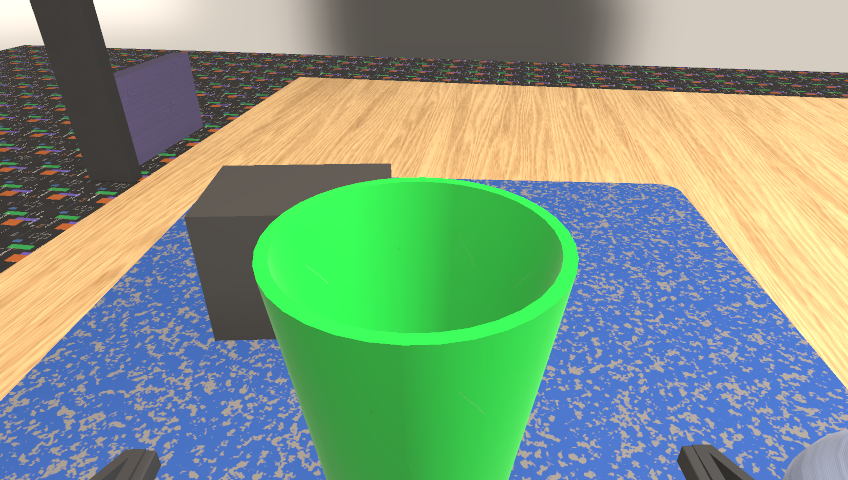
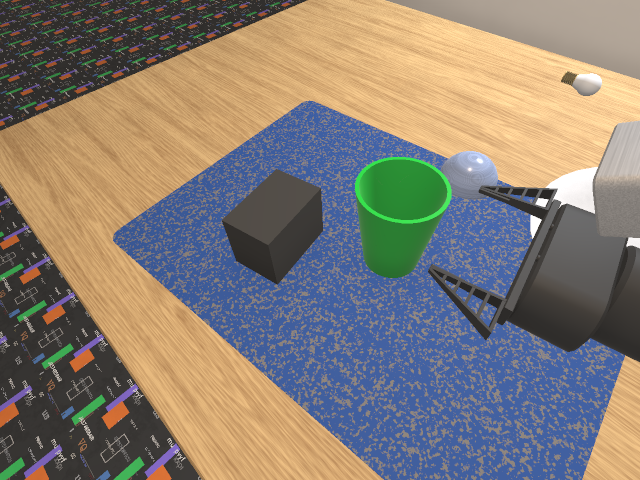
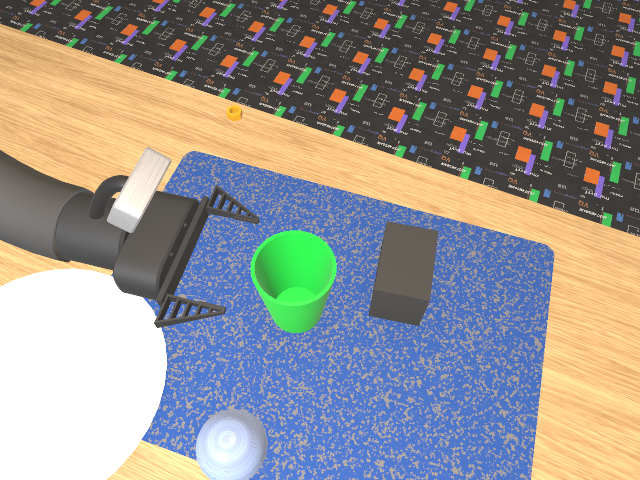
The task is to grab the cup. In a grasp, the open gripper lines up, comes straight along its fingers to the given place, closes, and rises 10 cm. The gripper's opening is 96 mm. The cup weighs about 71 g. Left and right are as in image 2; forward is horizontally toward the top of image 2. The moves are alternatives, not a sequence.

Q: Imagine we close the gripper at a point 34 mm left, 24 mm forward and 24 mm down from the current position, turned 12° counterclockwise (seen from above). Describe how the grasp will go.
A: It's held firmly, and lifts cleanly.

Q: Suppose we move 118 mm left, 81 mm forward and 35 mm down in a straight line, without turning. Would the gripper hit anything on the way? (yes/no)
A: yes

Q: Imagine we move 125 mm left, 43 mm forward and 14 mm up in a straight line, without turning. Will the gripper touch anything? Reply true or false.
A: true

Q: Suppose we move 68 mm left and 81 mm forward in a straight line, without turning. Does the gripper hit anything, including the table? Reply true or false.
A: true
